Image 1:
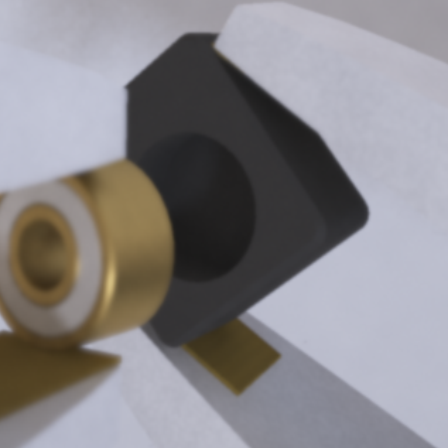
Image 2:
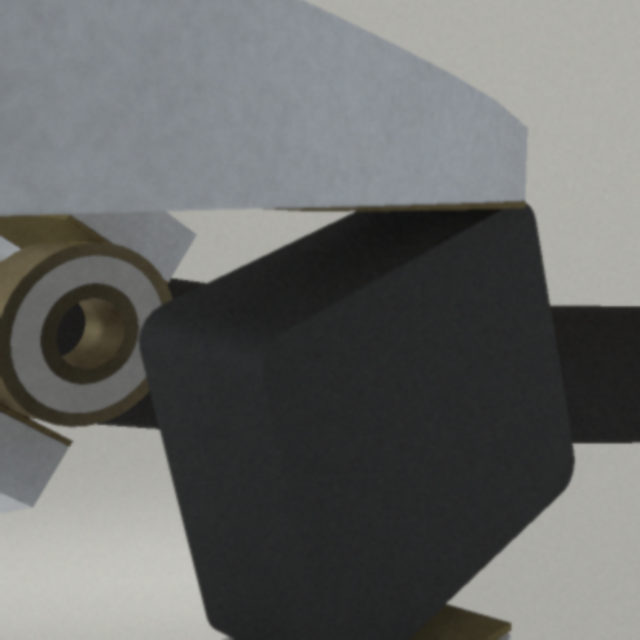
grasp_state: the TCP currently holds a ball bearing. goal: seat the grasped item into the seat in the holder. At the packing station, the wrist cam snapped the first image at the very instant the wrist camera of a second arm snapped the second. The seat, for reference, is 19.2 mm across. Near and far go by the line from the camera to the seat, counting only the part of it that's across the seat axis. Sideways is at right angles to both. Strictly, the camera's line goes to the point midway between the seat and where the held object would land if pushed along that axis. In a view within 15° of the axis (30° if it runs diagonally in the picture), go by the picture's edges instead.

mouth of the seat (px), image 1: (189, 206)
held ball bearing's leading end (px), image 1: (104, 241)
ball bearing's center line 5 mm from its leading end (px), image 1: (71, 248)
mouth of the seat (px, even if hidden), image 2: (292, 403)
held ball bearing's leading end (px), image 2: (91, 333)
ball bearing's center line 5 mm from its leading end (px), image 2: (70, 329)
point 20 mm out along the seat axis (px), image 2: (162, 367)
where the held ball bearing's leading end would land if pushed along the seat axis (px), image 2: (258, 376)
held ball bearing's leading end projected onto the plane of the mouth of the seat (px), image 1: (223, 208)
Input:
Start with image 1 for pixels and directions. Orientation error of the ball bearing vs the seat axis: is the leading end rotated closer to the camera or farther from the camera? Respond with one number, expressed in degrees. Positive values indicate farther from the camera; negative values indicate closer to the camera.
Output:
-7
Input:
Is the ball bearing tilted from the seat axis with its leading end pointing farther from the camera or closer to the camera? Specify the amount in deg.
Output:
closer, 7 degrees
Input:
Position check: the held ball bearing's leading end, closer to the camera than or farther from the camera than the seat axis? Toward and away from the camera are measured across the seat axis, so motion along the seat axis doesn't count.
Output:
closer
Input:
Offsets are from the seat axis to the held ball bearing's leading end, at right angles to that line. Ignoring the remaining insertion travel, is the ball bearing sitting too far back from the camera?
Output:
No.
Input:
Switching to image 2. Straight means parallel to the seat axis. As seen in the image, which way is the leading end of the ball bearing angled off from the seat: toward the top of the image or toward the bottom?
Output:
top
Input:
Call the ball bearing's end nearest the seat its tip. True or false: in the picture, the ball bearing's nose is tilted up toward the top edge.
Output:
True
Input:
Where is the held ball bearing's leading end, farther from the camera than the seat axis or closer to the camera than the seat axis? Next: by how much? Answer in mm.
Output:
closer, 4.8 mm
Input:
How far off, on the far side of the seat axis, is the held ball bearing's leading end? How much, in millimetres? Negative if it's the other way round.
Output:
-4.8
